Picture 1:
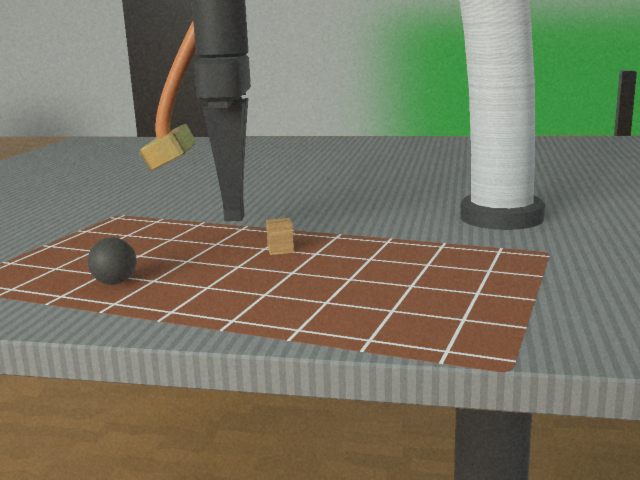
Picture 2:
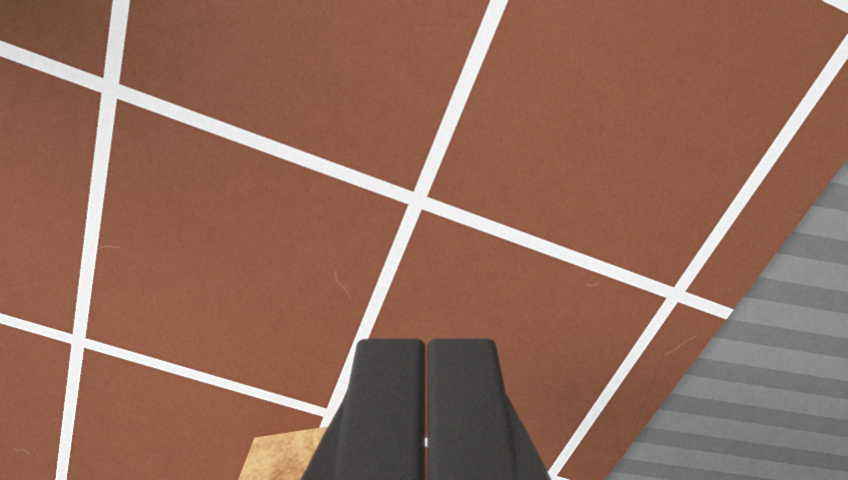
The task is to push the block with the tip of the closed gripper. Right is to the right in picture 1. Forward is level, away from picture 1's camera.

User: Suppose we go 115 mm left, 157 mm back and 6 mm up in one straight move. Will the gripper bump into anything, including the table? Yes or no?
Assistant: Yes
